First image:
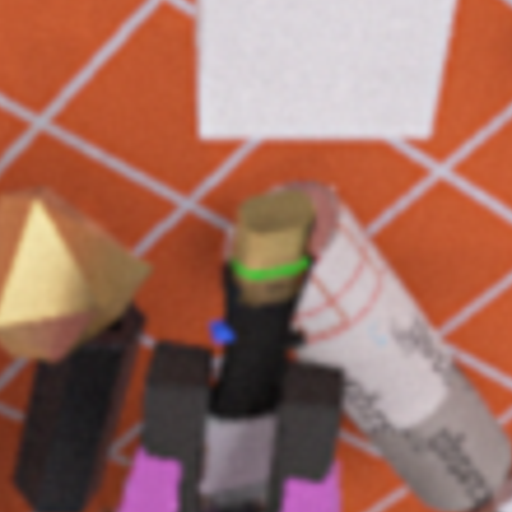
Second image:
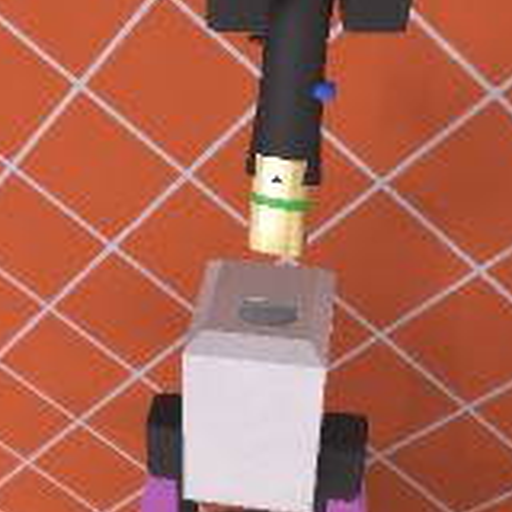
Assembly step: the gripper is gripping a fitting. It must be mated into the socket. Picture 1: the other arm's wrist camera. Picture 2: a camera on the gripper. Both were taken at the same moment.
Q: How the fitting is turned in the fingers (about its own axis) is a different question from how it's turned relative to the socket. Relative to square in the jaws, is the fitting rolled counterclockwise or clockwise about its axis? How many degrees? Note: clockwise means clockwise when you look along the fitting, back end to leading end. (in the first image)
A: clockwise, 22.6°
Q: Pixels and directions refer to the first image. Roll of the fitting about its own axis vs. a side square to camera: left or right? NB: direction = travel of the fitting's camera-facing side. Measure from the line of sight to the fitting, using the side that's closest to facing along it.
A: right
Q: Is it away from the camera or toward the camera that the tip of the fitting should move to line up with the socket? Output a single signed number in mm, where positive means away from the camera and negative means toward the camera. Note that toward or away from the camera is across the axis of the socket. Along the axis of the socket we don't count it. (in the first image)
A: 2.4
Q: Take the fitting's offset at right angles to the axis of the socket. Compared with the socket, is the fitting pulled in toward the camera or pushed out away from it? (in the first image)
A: Pulled in
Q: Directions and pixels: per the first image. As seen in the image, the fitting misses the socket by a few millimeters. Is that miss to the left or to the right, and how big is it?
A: To the left, 0.7 mm
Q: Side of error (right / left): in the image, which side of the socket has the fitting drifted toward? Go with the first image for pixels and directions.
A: Left
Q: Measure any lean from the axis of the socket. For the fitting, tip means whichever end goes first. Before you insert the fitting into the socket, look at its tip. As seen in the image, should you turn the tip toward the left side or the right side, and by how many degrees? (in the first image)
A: The left side, 2.4 degrees
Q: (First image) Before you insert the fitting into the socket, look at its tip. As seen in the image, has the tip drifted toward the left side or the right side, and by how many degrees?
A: The right side, 2.4 degrees
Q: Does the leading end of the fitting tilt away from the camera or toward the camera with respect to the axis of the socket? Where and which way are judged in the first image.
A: toward
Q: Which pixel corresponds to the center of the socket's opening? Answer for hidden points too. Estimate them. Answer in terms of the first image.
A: x=295, y=96
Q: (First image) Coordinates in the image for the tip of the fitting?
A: x=277, y=211
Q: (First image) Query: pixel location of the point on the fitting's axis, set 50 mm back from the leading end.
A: x=240, y=443
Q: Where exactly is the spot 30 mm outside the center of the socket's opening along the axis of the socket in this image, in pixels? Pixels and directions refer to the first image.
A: x=276, y=313
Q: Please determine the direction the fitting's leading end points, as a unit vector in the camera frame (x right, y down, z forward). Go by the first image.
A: [0.04, -0.52, -0.85]
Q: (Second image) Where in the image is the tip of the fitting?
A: x=276, y=247
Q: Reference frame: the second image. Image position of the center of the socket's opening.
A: x=266, y=312
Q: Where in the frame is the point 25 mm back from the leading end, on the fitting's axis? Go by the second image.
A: x=294, y=48
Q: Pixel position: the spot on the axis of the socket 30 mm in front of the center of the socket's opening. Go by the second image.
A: x=276, y=109
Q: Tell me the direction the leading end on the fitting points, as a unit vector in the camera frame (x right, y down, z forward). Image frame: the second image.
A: [-0.04, 0.87, 0.48]
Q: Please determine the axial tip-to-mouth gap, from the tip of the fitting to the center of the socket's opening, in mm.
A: 12.2 mm
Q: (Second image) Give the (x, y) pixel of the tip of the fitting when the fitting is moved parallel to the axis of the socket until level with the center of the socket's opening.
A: x=272, y=323
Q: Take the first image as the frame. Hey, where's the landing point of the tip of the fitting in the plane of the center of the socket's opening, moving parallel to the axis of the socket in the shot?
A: x=285, y=115
